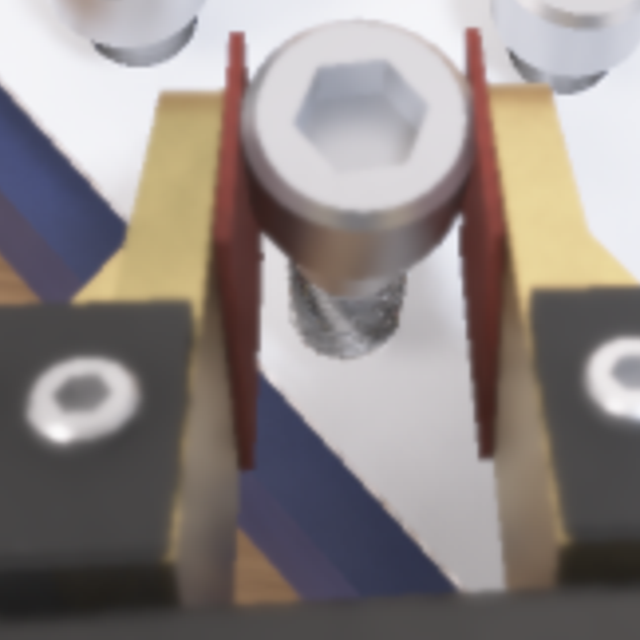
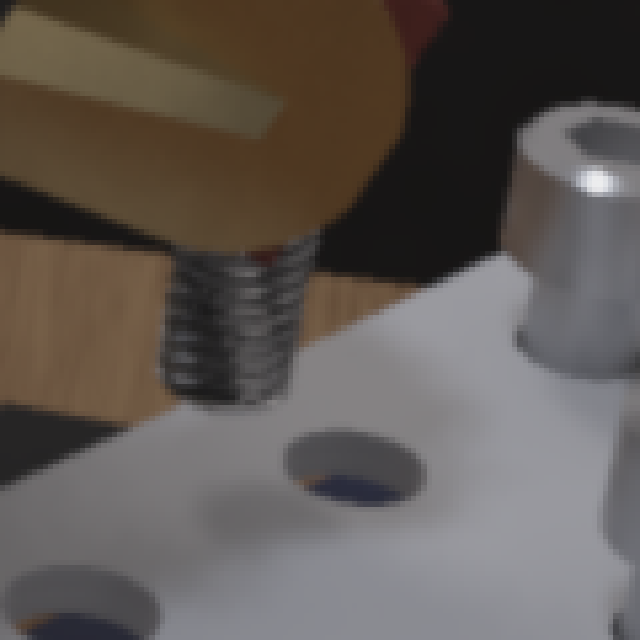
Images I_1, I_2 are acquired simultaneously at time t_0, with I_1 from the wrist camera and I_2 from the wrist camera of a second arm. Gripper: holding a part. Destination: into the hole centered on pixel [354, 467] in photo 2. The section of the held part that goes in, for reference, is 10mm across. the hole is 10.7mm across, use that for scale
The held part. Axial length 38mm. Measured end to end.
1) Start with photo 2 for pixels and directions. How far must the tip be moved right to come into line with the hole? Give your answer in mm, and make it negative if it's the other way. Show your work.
Tip at (222, 380), hole at (354, 467)
Gap along the axis ≈ 7.4 mm
Pushed straight in, it lands at (210, 469)
Its miss has a component of 142.7 px left
Scale that way ≈ 13.85 px/mm
Offset = 142.7 / 13.85 = 10.3 mm
=> 10.3
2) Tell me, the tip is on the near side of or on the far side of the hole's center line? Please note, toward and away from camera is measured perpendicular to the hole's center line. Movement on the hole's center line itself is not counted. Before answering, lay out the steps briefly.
Photo 2: tip at (222, 380), hole at (354, 467)
Photo 1: tip at (345, 309), hole at (338, 226)
Let g be the gap along the axis, d the offset away from photo 2's camera, and s the offset to the right in photo 2
s ≈ -10.3 mm
In photo 2 it looks 4.6 mm out along the axis: 0.86 g + 0.5 d + 0.01 s = 4.6
In photo 1 it looks 0.1 mm across the axis (right is positive): -0.95 d + 0.3 s = 0.1
Solving: g = 7.4 mm, d = -3.4 mm
=> Near side
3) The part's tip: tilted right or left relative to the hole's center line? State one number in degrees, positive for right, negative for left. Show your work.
Tip at (222, 380)
10 mm back along its center line: (241, 259)
If it were straight, that would be at (240, 255)
The difference has a component of 2.6 px right
At about 14.44 px/mm, that's 2.6 / 14.44 = 0.2 mm
Its tail end leans asin(0.2 / 10) = 1° that way, so its tip points left
=> -1
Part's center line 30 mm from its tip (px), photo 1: (357, 164)
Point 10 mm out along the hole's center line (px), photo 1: (335, 183)
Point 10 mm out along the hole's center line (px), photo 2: (374, 347)
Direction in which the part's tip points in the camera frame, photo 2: [-0.14, 0.91, 0.40]
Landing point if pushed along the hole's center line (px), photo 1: (346, 335)
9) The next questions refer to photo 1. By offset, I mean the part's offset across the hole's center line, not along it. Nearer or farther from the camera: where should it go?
farther
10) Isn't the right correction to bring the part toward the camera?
No
